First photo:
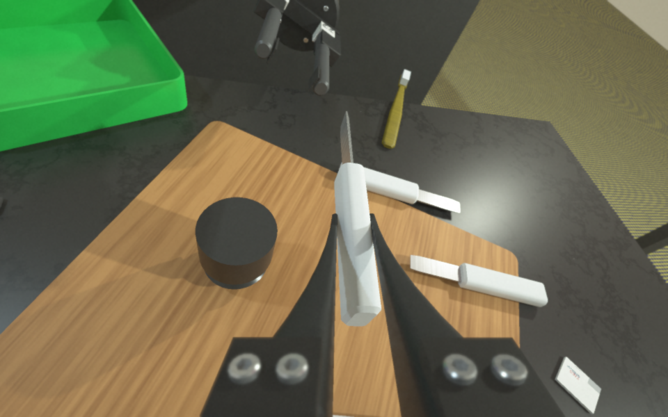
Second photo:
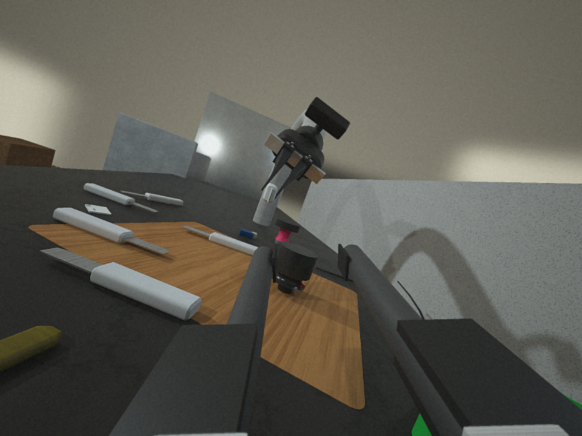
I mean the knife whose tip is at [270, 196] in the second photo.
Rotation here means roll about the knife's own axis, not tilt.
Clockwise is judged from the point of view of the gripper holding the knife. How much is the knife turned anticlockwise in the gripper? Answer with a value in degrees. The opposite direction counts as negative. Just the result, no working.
-16
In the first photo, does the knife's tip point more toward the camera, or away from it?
Away
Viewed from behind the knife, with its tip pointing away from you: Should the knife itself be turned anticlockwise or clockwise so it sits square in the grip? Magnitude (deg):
16° anticlockwise
